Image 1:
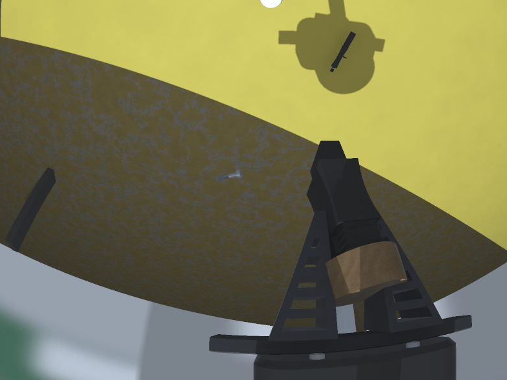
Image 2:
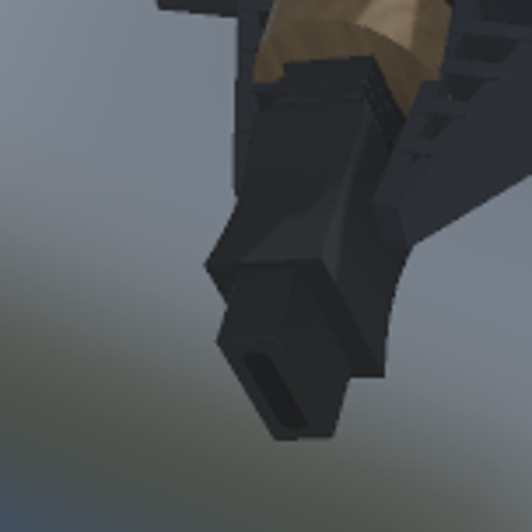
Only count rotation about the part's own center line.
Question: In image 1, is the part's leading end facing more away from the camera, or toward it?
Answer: Away

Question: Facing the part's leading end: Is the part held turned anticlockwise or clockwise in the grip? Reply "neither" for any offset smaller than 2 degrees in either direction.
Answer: Anticlockwise

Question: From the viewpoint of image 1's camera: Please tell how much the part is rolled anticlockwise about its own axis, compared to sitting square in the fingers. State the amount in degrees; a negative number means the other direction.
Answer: -6
